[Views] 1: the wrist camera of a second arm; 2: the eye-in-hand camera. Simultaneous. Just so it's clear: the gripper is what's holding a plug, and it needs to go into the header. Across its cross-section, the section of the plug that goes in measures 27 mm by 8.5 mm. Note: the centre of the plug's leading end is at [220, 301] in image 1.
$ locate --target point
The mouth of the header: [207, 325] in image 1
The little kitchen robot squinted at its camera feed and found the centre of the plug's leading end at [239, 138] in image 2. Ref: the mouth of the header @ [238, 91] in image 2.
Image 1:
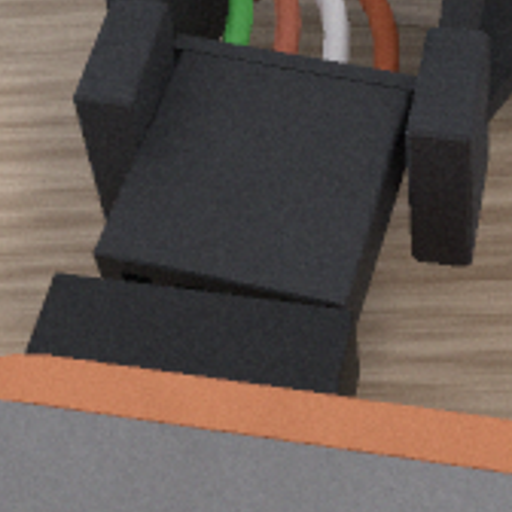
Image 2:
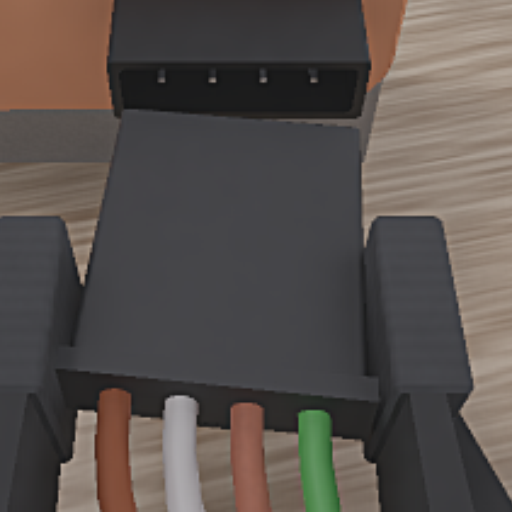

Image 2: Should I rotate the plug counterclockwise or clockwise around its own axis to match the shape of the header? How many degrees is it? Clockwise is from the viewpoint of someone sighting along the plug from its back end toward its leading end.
0°
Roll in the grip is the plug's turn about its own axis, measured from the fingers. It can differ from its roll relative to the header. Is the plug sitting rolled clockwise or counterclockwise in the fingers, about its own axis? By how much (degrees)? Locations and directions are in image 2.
0°
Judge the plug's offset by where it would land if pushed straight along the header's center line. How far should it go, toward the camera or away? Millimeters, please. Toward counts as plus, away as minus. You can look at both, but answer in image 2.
+2.7 mm
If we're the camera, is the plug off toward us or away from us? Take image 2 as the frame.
away from us
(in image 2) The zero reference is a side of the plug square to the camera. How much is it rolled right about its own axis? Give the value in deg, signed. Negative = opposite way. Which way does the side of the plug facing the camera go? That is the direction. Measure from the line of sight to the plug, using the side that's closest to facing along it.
-2
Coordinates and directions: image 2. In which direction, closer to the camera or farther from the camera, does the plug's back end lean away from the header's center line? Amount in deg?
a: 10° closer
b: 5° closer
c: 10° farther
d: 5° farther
b
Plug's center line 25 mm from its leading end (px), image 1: [292, 108]
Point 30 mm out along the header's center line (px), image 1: [272, 98]
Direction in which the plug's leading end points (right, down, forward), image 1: [-0.29, 0.74, -0.61]
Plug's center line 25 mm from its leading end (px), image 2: [218, 359]
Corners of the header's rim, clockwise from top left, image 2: [117, 69], [359, 68], [351, 112], [124, 112]
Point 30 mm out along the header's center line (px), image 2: [243, 362]
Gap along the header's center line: 4.7 mm
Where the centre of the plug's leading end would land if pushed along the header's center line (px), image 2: [238, 104]
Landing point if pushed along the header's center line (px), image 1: [209, 340]
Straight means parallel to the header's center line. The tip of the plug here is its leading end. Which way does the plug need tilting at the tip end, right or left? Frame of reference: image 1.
Right
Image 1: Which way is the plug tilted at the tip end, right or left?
Left
